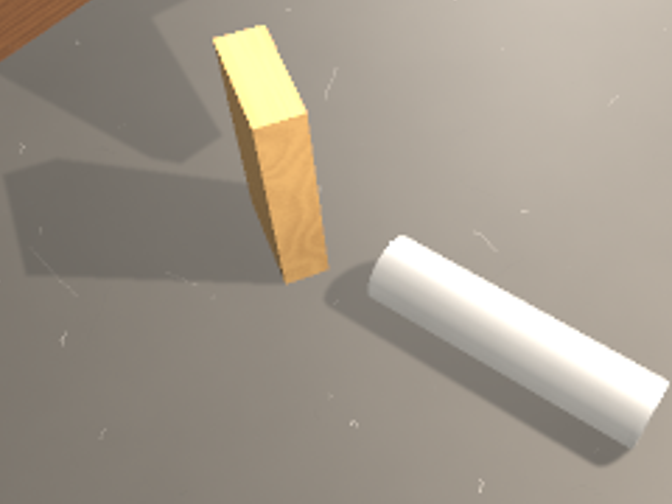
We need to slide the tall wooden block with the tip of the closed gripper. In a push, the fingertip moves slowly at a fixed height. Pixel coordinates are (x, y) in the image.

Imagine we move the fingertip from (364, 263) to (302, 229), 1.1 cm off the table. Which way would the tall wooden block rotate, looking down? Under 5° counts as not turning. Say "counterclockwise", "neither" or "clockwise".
clockwise
